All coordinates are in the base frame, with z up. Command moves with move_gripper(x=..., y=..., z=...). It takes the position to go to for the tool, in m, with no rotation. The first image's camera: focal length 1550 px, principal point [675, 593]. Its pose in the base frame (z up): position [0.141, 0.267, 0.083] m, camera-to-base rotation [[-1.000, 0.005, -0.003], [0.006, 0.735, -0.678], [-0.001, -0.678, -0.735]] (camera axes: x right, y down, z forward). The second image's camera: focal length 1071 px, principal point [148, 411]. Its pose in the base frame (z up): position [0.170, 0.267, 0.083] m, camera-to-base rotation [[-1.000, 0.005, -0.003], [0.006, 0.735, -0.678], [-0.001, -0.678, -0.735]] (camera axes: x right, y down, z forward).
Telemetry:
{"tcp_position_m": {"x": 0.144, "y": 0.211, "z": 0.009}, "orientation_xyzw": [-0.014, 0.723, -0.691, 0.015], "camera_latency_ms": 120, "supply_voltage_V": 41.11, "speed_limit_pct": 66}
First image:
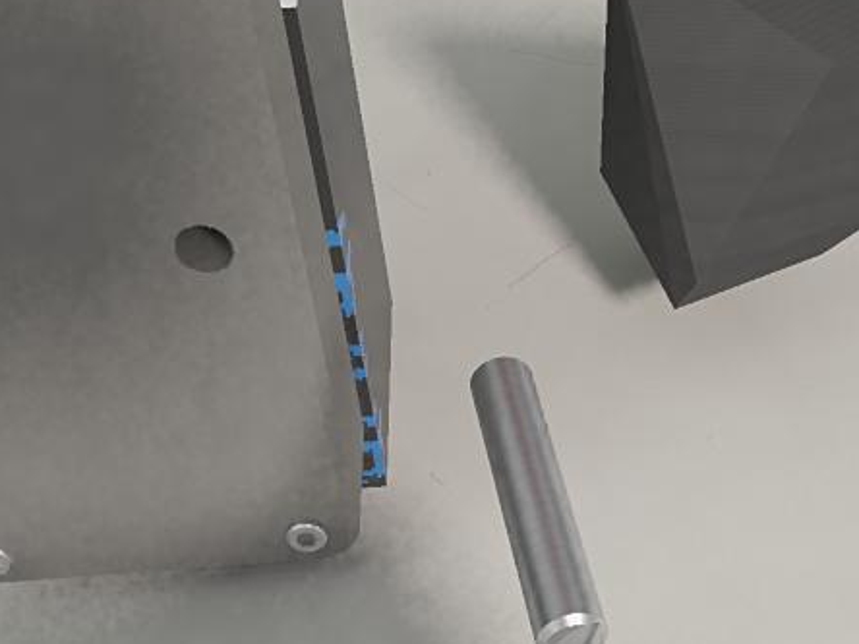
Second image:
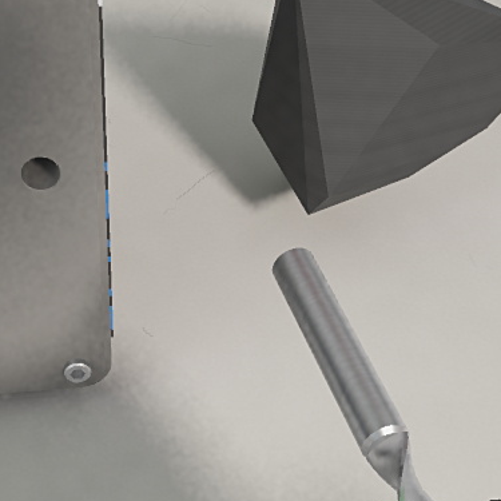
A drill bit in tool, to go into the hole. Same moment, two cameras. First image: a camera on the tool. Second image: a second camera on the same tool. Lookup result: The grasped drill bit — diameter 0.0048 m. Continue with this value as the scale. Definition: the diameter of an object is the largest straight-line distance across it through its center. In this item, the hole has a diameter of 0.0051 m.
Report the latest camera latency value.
120 ms
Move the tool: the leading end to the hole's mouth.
move_gripper(x=0.174, y=0.183, z=0.001)
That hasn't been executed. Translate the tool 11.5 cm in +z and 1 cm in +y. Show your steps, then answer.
Now at {"x": 0.144, "y": 0.211, "z": 0.009}
Move by {"x": 0.000, "y": 0.010, "z": 0.115}
x: 0.144 + 0.000 = 0.144
y: 0.211 + 0.010 = 0.221
z: 0.009 + 0.115 = 0.124
=> move_gripper(x=0.144, y=0.221, z=0.124)
